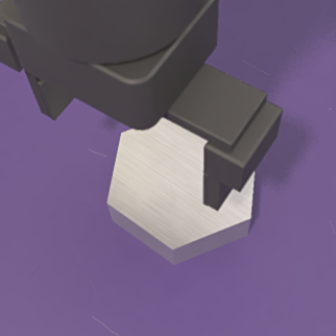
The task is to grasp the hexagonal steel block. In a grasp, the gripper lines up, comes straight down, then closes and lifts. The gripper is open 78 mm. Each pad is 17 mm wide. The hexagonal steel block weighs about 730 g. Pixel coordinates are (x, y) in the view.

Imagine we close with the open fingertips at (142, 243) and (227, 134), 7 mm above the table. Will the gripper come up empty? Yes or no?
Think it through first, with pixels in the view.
Way in: clear.
The fingers overlap it by 14 mm from their tips.
Width at the pads: 70 mm
Once gripped, the pads press on it head-on.
Weight: about 730 g
Center of mass: (184, 183), 1 mm horizontally from the middle of where it's gripped
The pads can hold that.
Answer: No
